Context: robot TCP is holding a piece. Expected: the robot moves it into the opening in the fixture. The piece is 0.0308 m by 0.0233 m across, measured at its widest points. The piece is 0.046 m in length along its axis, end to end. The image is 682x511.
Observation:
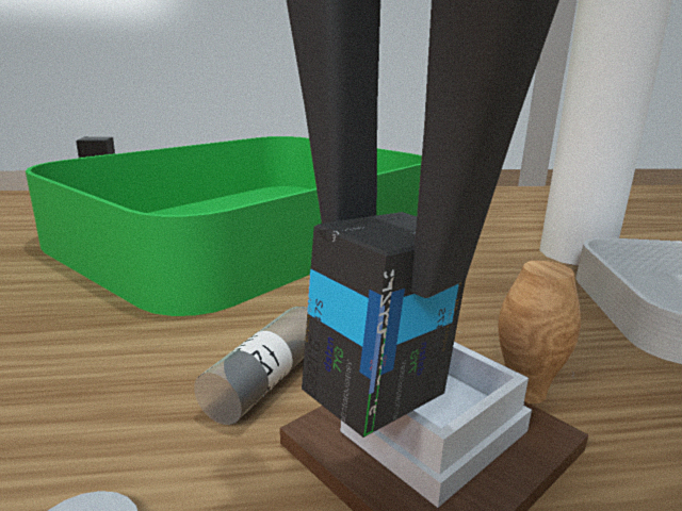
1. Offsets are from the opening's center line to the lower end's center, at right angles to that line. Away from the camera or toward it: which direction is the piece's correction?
Away from the camera.
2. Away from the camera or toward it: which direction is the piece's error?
Toward the camera.
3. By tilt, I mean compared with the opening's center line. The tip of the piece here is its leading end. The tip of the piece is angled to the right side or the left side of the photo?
It is angled to the left side.
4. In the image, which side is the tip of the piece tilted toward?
Left
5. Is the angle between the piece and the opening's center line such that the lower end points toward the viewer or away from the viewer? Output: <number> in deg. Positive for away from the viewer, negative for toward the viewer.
-3
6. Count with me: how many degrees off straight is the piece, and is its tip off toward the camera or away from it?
3 degrees, toward the camera.
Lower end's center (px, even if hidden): [373, 393]
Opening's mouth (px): [440, 378]
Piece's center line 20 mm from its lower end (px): [382, 326]
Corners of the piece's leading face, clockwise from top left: [304, 391], [382, 359], [440, 395], [363, 437]
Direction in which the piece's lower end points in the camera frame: [-0.09, 0.94, 0.32]
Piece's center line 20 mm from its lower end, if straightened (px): [377, 327]
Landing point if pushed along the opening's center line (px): [372, 417]
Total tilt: 4°
